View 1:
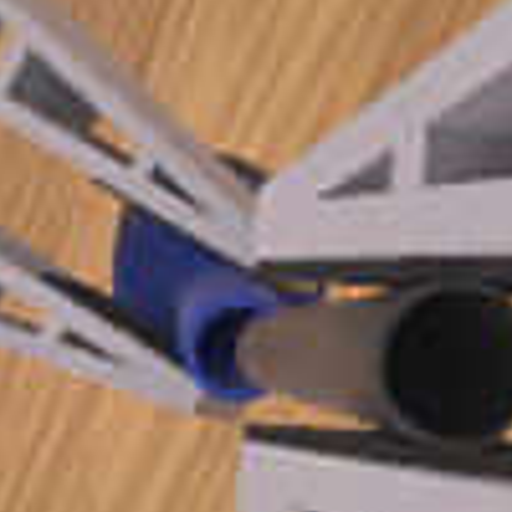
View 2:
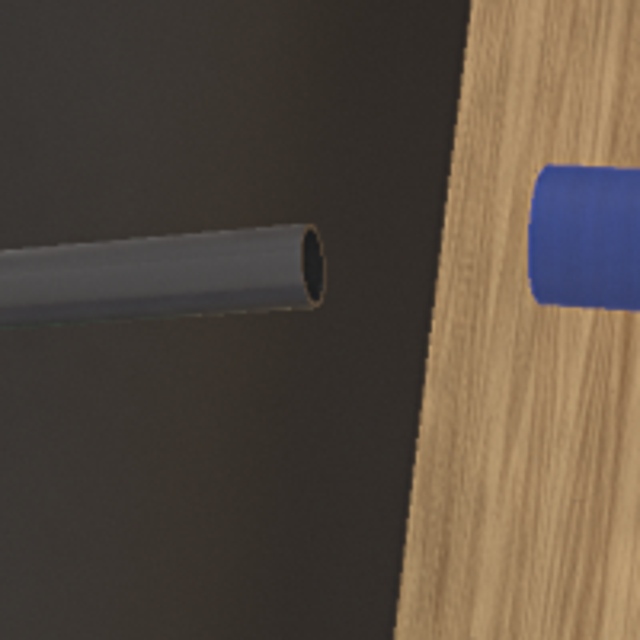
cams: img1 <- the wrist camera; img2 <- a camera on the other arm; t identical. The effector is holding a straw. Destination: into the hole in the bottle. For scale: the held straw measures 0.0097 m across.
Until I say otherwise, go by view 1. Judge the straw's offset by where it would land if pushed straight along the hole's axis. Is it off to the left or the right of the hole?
right
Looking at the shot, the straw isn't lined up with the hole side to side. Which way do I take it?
Left
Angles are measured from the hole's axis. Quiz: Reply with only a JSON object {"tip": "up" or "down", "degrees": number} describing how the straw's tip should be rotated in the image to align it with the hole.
{"tip": "up", "degrees": 9.0}
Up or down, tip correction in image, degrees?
Up 9.0°
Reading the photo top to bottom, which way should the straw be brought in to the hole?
Toward the bottom
